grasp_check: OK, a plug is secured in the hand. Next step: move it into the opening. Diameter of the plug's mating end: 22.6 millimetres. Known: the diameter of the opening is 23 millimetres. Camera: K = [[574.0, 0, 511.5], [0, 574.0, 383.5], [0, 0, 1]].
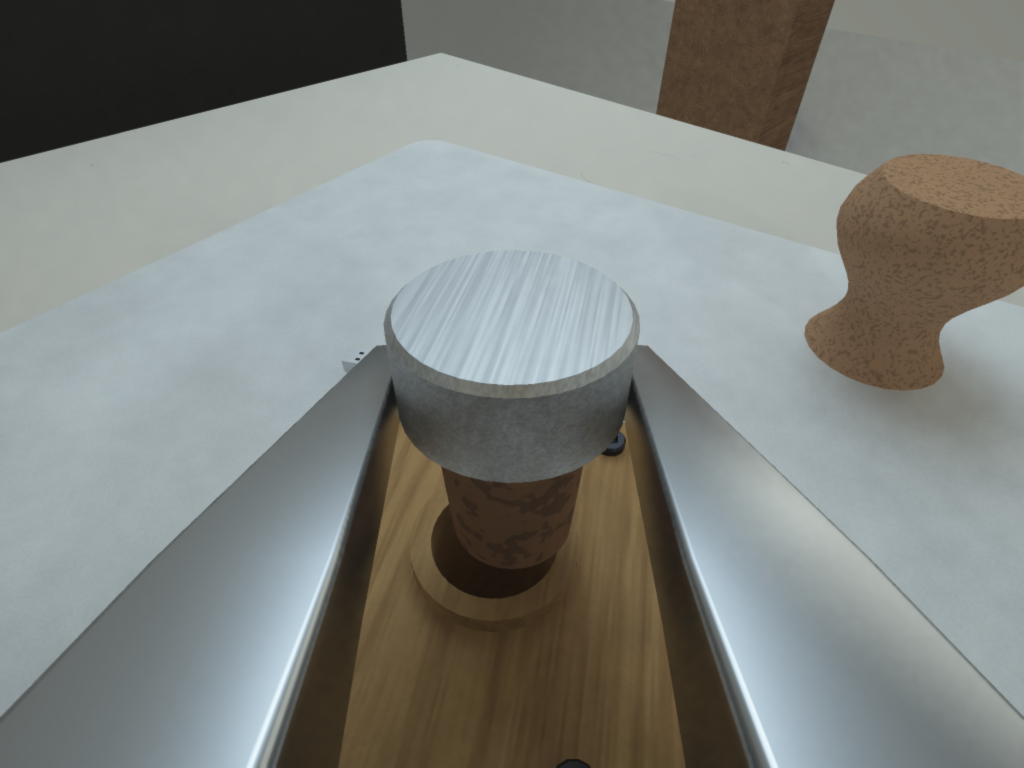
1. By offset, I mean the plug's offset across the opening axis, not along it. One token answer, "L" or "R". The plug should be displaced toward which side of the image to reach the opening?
L

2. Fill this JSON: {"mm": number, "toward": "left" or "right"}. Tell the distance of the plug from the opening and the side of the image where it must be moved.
{"mm": 3.1, "toward": "left"}

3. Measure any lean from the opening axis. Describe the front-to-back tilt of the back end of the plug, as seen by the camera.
Leaning away from the camera
